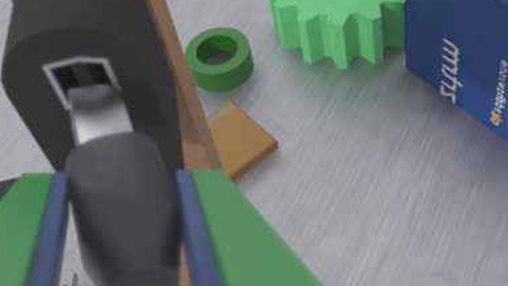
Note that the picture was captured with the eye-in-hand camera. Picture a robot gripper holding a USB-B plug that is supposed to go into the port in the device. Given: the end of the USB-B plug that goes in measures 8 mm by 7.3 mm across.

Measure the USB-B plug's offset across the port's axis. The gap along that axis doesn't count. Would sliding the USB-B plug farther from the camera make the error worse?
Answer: Yes
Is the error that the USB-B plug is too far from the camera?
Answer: Yes
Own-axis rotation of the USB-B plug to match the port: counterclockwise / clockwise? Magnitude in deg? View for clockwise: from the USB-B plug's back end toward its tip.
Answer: Counterclockwise, 16.4 degrees
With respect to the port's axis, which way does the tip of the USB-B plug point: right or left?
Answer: Left
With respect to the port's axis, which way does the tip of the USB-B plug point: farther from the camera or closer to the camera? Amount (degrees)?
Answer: Farther, 4.2 degrees
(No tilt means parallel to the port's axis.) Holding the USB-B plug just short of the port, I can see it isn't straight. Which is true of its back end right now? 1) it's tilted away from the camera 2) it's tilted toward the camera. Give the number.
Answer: 2
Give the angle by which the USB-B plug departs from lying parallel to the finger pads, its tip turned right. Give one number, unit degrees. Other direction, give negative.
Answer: -12.0
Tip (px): (94, 104)
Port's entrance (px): (84, 81)
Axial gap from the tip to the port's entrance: 2.1 mm
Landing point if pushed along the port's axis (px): (94, 93)
